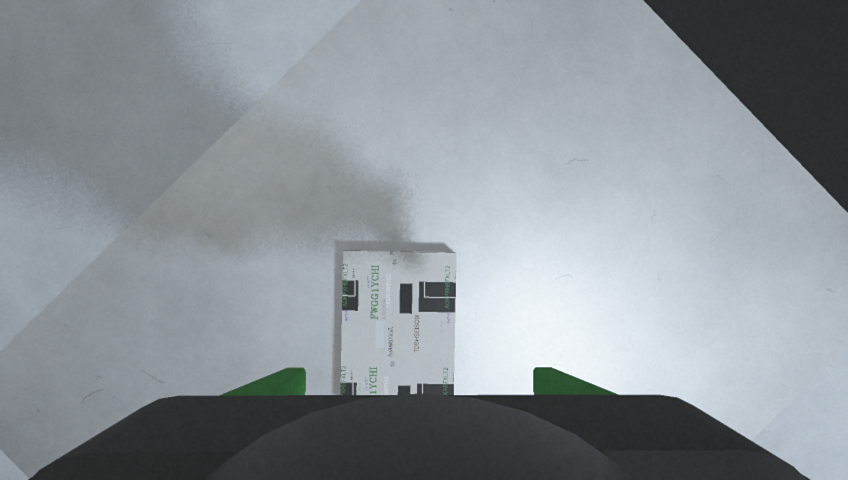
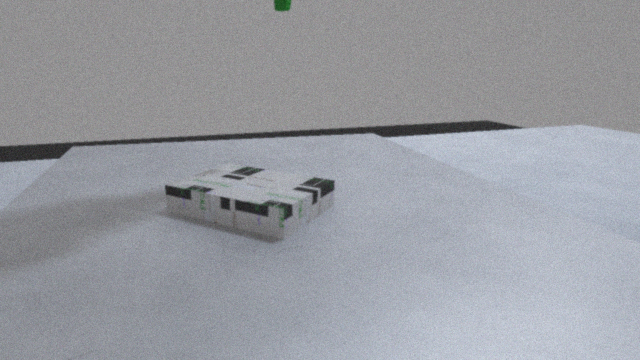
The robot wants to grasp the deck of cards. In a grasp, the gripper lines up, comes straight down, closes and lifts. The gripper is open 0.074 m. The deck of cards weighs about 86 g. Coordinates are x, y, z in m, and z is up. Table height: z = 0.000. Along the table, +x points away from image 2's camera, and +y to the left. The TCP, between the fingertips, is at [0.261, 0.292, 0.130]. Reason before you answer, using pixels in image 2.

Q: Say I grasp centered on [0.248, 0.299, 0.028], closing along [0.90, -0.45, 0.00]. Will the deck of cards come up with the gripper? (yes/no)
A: Open fingertips: [201, 182] and [270, 157]
Their height above the table: 0.028 m
Way in: clear.
Between the pads: nothing. They close 0.010 m short of it.
Answer: no
